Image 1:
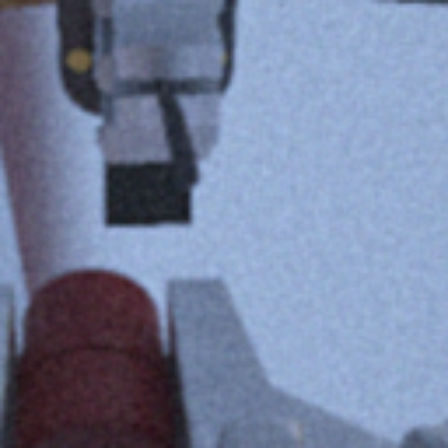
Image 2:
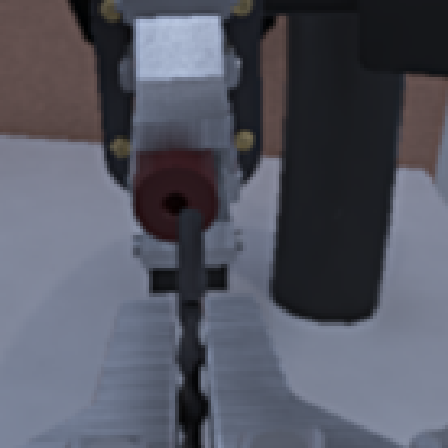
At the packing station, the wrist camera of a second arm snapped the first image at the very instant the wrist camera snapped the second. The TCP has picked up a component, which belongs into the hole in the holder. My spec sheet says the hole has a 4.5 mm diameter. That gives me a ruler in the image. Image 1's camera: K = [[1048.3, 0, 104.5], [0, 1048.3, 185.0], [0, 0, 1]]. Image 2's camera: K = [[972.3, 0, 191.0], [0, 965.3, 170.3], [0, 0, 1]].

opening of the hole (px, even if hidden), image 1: [91, 326]
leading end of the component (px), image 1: [188, 178]
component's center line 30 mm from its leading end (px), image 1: [167, 94]
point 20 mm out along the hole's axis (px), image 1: [88, 233]
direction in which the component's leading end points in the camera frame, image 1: [0.04, 0.45, -0.89]
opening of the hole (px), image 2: [175, 205]
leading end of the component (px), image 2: [190, 218]
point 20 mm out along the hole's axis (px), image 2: [177, 265]
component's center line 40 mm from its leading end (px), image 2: [193, 406]
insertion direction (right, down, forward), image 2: [-0.03, -0.43, 0.90]
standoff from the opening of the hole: 29.7 mm
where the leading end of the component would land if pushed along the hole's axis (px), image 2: [185, 134]
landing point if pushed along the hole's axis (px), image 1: [215, 306]

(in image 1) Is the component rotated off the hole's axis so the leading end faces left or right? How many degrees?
right, 1 degree

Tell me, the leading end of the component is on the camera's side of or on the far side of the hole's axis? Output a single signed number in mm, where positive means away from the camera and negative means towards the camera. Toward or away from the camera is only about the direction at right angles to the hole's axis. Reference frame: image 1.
-0.8

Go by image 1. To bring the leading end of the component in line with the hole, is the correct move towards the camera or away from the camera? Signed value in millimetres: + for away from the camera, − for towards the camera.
0.8
